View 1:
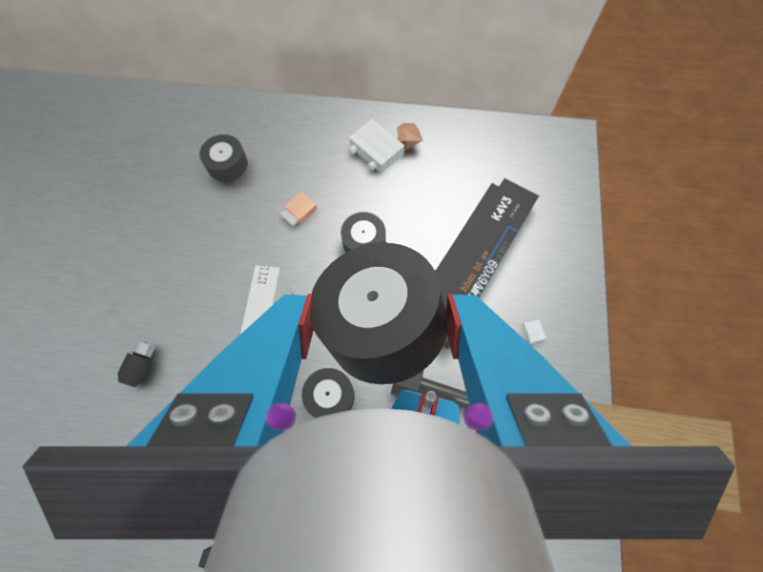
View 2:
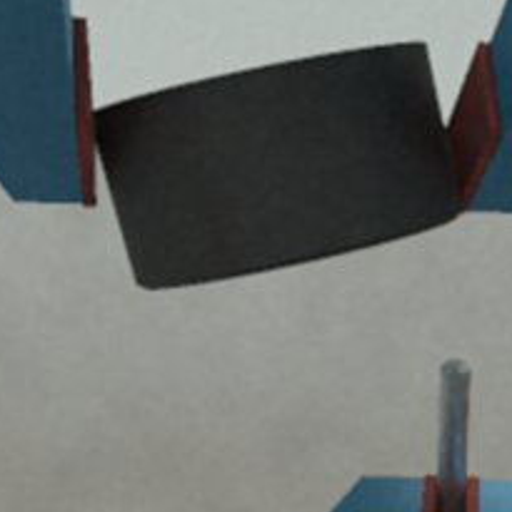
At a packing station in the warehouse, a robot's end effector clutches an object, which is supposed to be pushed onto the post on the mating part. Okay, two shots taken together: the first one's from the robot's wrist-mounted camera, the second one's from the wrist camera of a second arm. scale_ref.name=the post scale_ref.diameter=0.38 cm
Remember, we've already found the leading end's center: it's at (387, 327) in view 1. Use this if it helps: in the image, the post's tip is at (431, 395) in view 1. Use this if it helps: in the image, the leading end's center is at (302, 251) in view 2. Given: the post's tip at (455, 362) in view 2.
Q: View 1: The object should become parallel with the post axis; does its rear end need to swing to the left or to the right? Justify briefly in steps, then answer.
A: Leading end at (387, 327)
20 mm back along its center line: (374, 299)
If it were straight, that would be at (386, 311)
The difference has a component of 12.3 px to the left
At about 3.12 px/mm, that's 12.3 / 3.12 = 3.9 mm
Its rear end leans asin(3.9 / 20) = 11° that way, so its leading end points to the right
Final answer: Right

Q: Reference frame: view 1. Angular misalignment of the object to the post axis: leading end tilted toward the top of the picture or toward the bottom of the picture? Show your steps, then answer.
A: Leading end at (387, 327)
20 mm back along its center line: (374, 299)
If it were straight, that would be at (386, 311)
The difference has a component of 12.9 px toward the top of the picture
At about 2.96 px/mm, that's 12.9 / 2.96 = 4.4 mm
Its rear end leans asin(4.4 / 20) = 13° that way, so its leading end points toward the bottom of the picture
Final answer: Down

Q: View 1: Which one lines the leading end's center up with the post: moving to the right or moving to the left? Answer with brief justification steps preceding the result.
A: Leading end at (387, 327), post at (431, 395)
Gap along the axis ≈ 7.9 mm
Pushed straight on, it lands at (388, 333)
Its miss has a component of 41.6 px to the left
Scale that way ≈ 2.75 px/mm
Offset = 41.6 / 2.75 = 15.1 mm
Final answer: Right

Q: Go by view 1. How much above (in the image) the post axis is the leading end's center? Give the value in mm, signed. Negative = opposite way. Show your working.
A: Leading end at (387, 327), post at (431, 395)
Gap along the axis ≈ 7.9 mm
Pushed straight on, it lands at (388, 333)
Its miss has a component of 62.6 px toward the top of the picture
Scale that way ≈ 2.73 px/mm
Offset = 62.6 / 2.73 = 22.9 mm
Final answer: +22.9
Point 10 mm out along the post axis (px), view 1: (433, 391)
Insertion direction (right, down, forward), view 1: [0.04, 0.35, 0.94]
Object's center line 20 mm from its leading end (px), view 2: (263, 96)
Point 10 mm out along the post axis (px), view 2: (458, 282)
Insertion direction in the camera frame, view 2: [-0.04, 0.91, 0.42]
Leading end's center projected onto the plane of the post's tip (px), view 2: (303, 309)

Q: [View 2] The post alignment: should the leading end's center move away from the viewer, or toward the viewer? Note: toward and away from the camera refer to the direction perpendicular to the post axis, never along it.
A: Toward

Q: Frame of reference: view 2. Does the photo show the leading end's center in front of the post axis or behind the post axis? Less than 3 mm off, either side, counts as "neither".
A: Behind
